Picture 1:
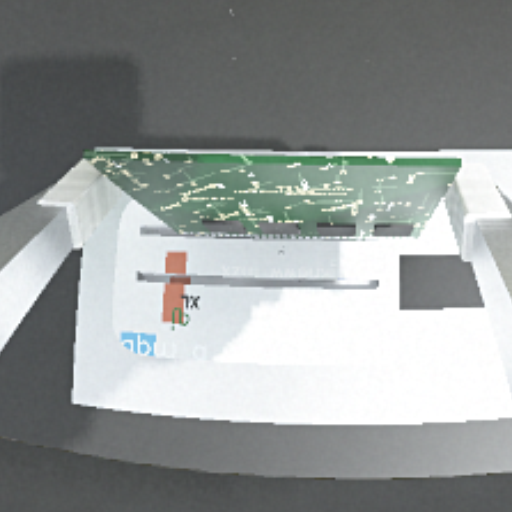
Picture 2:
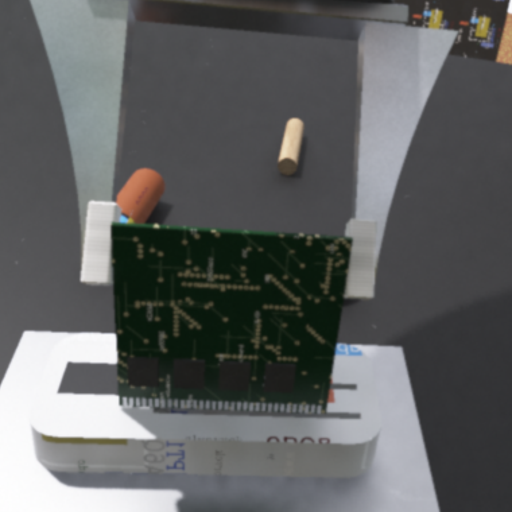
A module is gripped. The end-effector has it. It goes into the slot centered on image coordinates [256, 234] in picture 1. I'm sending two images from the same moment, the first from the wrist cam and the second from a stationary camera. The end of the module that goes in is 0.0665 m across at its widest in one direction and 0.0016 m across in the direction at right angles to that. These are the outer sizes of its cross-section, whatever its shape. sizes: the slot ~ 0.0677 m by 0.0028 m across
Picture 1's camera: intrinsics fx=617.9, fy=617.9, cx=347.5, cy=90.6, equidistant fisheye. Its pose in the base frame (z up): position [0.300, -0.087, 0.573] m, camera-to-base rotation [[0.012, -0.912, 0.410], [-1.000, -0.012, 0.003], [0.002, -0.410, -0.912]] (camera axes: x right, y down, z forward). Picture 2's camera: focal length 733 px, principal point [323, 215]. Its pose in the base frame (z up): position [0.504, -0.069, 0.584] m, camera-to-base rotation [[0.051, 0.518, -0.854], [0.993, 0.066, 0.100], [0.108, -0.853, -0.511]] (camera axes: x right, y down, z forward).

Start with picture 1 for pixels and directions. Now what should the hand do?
Move the module 11.3 mm left. Then guide it straight in.

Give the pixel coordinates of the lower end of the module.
[296, 235]

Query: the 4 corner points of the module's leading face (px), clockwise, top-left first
[183, 228], [413, 233], [413, 239], [182, 234]

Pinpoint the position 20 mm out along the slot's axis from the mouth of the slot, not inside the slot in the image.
[244, 219]

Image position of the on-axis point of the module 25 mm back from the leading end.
[288, 215]

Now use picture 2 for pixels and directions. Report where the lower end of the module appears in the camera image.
[224, 408]

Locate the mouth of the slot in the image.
[258, 413]

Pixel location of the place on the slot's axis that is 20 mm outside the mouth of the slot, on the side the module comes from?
[262, 367]

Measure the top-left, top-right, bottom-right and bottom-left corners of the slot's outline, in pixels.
[154, 406], [360, 412], [361, 419], [152, 413]

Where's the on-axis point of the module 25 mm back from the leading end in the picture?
[227, 350]

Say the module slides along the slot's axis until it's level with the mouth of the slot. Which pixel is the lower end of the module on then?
[223, 411]

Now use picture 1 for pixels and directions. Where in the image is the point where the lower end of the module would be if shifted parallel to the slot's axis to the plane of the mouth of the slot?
[296, 236]
